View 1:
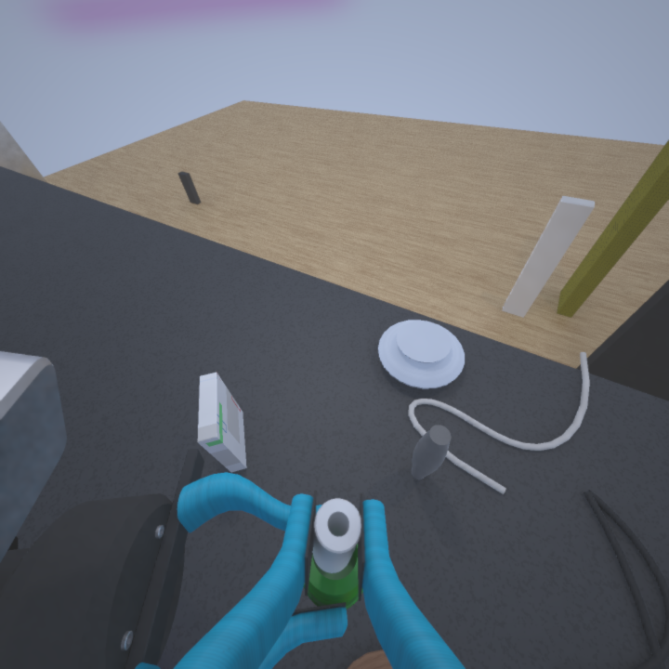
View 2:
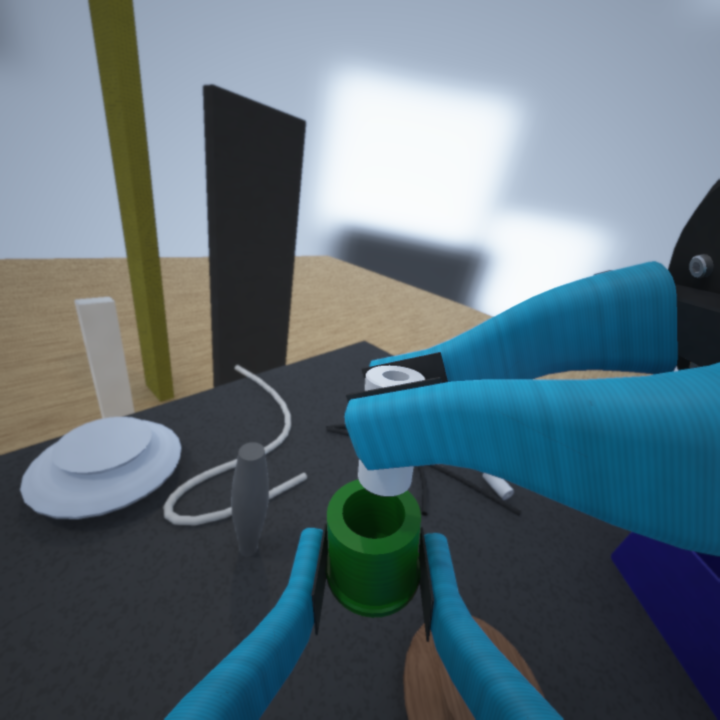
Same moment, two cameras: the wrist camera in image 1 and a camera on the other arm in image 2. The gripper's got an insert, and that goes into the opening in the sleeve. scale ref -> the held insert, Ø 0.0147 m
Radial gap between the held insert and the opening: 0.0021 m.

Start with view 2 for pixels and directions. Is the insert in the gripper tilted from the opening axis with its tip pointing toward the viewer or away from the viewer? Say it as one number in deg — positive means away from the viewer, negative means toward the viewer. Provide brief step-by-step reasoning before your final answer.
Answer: Tip at [384, 476]
30 mm back along its center line: [395, 376]
If it were straight, that would be at [387, 378]
The difference has a component of 2.5 px away from the viewer
At about 1.72 px/mm, that's 2.5 / 1.72 = 1.5 mm
Its back end leans asin(1.5 / 30) = 3° that way, so its tip points toward the viewer
Answer: -3
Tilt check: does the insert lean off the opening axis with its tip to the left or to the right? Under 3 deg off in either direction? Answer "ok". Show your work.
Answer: Tip at [384, 476]
30 mm back along its center line: [395, 376]
If it were straight, that would be at [387, 378]
The difference has a component of 8.4 px to the right
At about 4.11 px/mm, that's 8.4 / 4.11 = 2.0 mm
Its back end leans asin(2.0 / 30) = 4° that way, so its tip points to the left
Answer: Left
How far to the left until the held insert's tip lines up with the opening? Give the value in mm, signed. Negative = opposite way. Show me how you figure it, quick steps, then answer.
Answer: Tip at [384, 476], opening at [373, 510]
Gap along the axis ≈ 14.6 mm
Pushed straight in, it lands at [383, 515]
Its miss has a component of 9.8 px to the right
Scale that way ≈ 3.38 px/mm
Offset = 9.8 / 3.38 = 2.9 mm
Answer: 2.9
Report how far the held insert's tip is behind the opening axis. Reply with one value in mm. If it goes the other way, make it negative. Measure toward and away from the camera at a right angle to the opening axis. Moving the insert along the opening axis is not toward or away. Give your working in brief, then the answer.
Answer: View 2: tip at [384, 476], opening at [373, 510]
View 1: tip at [332, 548], opening at [335, 551]
Let g be the gap along the axis, d the offset away from view 2's camera, and s the offset to the right in view 2
s ≈ 2.9 mm
In view 2 it looks 8.7 mm out along the axis: 0.68 g + 0.73 d - 0.01 s = 8.7
In view 1 it looks -1.2 mm across the axis (right is positive): 0.99 d + 0.16 s = -1.2
Solving: g = 14.6 mm, d = -1.7 mm
Answer: -1.7
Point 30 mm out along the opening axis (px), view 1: [336, 523]
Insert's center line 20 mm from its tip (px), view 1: [336, 533]
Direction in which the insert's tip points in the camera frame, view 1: [-0.07, 0.74, 0.67]
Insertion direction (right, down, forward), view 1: [-0.02, 0.78, 0.63]
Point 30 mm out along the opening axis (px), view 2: [375, 425]
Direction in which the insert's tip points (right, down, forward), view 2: [-0.07, 0.94, 0.33]
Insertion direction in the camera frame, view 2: [0.00, 0.93, 0.37]
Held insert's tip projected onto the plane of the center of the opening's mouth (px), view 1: [331, 560]
